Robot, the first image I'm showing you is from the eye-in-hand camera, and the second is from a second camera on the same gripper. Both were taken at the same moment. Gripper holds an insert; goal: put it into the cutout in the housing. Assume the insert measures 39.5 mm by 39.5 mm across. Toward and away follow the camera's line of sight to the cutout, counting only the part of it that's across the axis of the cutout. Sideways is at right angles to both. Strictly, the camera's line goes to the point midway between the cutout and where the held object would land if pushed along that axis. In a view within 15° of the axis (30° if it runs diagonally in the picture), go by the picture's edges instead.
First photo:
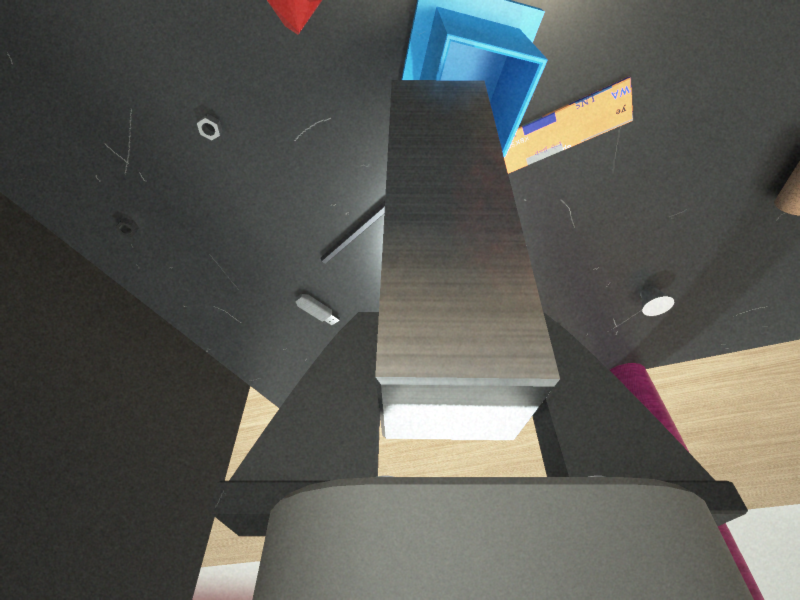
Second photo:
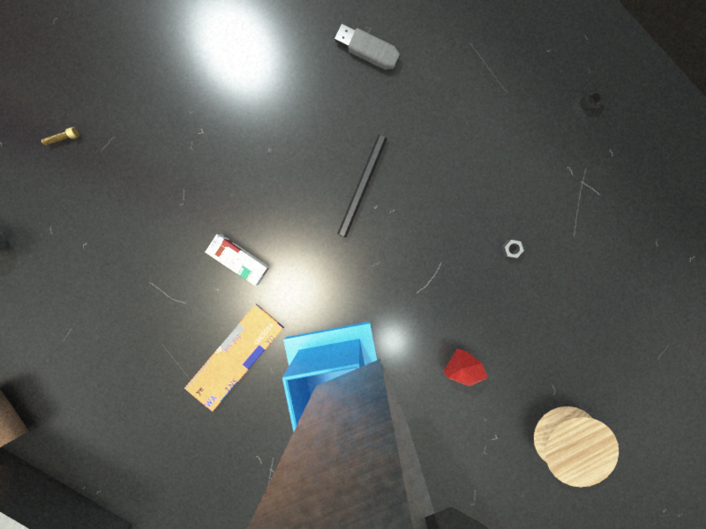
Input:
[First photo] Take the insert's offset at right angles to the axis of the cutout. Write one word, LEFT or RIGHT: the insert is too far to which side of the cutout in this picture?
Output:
LEFT
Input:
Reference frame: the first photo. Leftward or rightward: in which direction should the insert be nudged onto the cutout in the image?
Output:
Rightward
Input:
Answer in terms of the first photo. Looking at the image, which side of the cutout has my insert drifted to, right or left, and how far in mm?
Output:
Left, 22.8 mm
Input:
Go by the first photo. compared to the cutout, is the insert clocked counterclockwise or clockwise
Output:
counterclockwise
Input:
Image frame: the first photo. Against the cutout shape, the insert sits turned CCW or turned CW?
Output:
CCW
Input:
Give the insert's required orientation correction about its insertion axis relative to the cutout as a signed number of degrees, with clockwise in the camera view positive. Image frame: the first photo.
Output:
12.3°
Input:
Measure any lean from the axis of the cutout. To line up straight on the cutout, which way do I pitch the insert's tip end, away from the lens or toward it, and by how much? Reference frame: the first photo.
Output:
Away from the lens, 4.9°
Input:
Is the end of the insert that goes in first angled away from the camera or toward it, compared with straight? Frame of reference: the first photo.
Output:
toward
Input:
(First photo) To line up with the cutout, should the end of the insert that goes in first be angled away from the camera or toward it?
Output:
away
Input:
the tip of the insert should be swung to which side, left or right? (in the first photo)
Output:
left
